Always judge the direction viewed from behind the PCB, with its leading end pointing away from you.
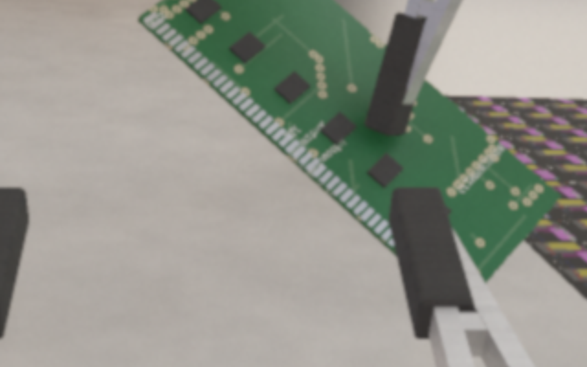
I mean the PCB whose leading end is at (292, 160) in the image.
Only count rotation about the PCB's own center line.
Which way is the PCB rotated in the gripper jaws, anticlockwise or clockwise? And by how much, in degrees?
anticlockwise, 29°
